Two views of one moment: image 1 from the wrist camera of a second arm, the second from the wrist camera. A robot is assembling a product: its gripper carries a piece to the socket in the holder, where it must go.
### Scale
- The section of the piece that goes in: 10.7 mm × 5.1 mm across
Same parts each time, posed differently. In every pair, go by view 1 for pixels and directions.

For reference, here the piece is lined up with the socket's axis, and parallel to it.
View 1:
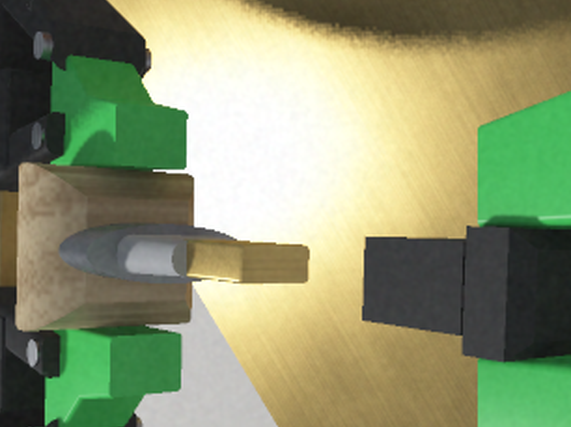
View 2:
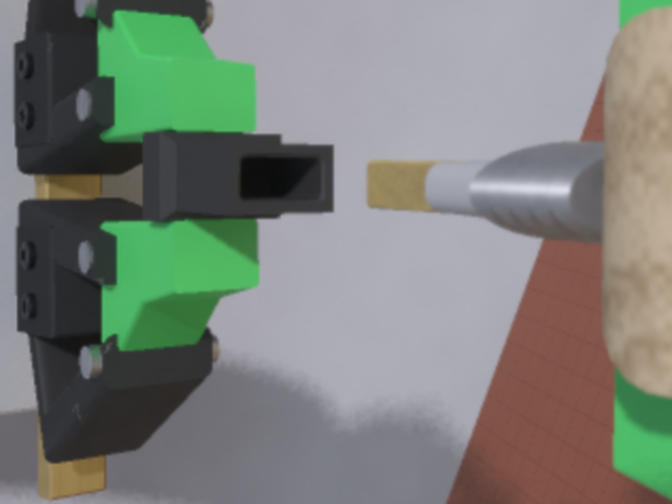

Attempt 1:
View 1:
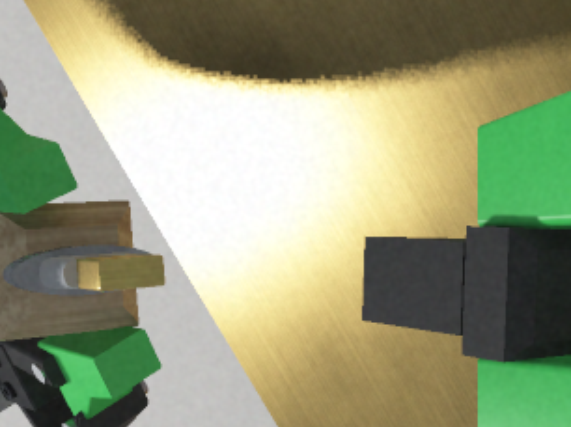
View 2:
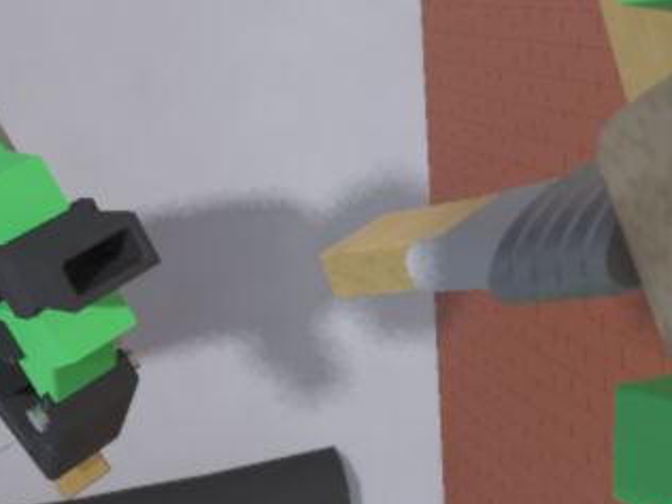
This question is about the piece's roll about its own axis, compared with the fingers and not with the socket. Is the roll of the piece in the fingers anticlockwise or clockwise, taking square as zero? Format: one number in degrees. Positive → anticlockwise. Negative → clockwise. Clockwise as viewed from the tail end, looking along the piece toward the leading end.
22
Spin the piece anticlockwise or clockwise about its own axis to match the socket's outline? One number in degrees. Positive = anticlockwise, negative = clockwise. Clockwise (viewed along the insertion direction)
5

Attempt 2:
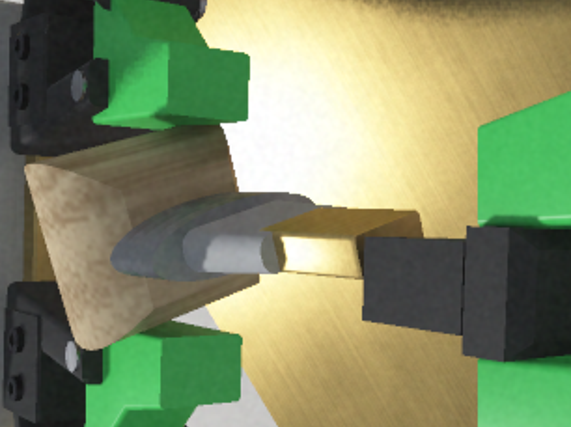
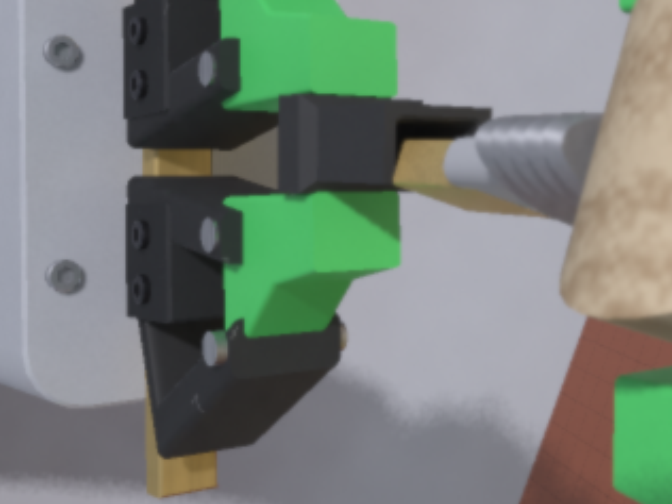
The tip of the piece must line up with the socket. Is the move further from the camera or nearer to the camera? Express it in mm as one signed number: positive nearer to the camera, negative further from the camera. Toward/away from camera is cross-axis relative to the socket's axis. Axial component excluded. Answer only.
-2.0
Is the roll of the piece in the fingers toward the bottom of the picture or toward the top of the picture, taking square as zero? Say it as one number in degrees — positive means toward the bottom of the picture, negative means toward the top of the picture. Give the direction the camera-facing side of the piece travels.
18
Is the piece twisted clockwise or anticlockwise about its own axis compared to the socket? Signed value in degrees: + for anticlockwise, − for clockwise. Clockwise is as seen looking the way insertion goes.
-18
